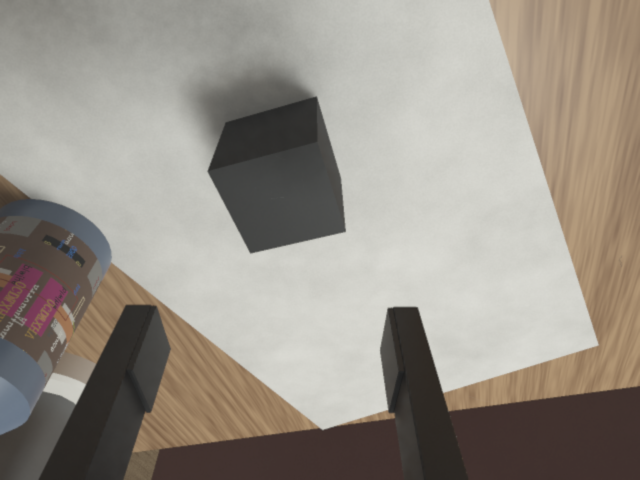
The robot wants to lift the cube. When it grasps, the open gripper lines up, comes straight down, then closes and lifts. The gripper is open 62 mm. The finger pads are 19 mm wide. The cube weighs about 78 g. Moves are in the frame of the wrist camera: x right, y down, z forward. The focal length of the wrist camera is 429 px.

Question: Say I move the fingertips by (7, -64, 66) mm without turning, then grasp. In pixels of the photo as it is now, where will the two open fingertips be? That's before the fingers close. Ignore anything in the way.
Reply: (236, 149) and (377, 151)

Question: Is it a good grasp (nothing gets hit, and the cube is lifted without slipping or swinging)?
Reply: No
